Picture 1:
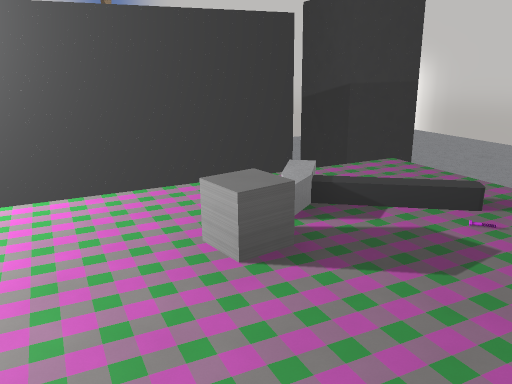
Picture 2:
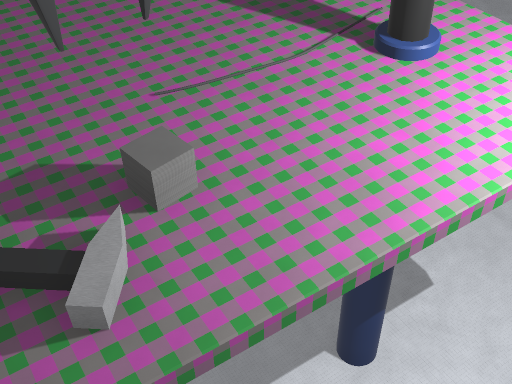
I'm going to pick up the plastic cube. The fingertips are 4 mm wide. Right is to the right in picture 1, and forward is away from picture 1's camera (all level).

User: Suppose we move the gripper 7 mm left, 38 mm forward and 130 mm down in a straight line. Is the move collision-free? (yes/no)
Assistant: yes
